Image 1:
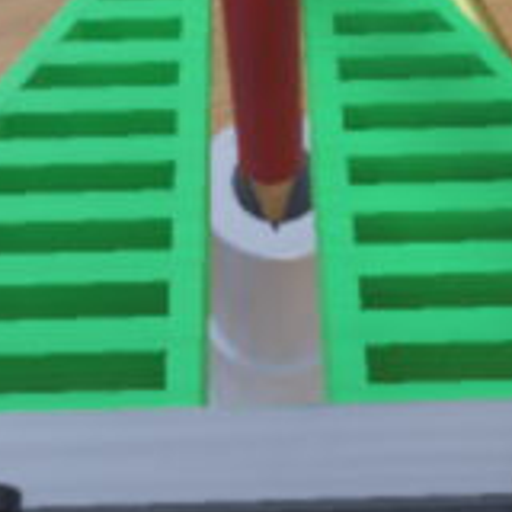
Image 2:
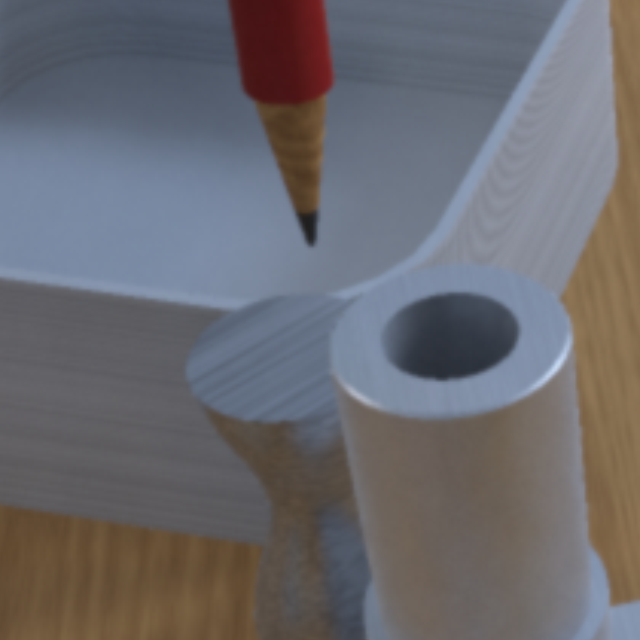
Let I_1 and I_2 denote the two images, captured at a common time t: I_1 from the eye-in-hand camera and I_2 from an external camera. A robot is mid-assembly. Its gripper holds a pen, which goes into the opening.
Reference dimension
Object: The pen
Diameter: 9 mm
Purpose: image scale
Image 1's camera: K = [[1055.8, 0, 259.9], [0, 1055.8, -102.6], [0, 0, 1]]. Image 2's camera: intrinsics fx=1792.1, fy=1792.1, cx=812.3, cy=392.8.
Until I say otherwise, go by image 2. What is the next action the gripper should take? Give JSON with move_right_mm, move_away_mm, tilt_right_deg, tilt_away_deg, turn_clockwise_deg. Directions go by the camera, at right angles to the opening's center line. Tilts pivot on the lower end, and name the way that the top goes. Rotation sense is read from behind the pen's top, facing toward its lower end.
{"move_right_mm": 13.0, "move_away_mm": -5.4, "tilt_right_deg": -2, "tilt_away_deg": -1, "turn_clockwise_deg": 0}
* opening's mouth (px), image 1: x=277, y=180
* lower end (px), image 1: x=275, y=229
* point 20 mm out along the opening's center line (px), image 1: x=277, y=113
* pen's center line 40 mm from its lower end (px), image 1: x=264, y=63
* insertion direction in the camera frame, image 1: [0.01, 0.70, 0.72]
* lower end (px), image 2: x=311, y=244
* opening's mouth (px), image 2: x=450, y=335
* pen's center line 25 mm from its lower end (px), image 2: x=281, y=36
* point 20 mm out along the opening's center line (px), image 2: x=429, y=186
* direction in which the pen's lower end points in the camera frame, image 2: [-0.06, 0.76, 0.64]
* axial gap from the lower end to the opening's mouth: 11.0 mm
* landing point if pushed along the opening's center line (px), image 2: x=327, y=323
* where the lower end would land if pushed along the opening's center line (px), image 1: x=276, y=262

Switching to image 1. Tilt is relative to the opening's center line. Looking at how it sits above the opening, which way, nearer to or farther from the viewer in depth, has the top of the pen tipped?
Away from the viewer

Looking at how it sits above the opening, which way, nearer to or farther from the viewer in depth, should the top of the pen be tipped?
Toward the viewer
